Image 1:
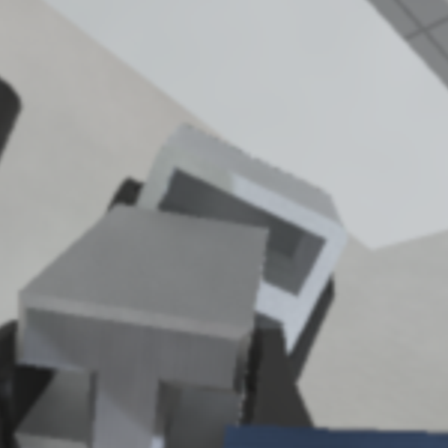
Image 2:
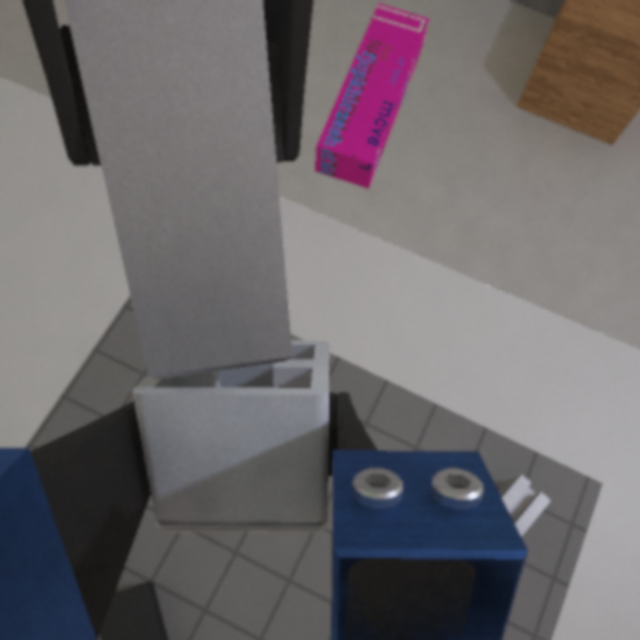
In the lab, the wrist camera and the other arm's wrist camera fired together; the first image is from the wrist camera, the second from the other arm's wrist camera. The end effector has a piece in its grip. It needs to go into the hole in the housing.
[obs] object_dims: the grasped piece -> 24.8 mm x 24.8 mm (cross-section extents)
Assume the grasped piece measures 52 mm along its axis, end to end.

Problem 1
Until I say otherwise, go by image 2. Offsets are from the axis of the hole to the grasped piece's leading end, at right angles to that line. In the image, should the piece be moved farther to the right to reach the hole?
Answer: Yes
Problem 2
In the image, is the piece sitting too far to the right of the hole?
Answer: No
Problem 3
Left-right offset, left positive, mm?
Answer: 5.1 mm
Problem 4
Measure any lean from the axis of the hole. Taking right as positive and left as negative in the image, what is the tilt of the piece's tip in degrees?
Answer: 3.2°
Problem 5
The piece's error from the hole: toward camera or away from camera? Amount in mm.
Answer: Toward camera, 2.0 mm.
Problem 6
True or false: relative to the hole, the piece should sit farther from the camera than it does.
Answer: True
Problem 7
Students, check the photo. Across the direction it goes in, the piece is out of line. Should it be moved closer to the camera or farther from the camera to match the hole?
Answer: Farther
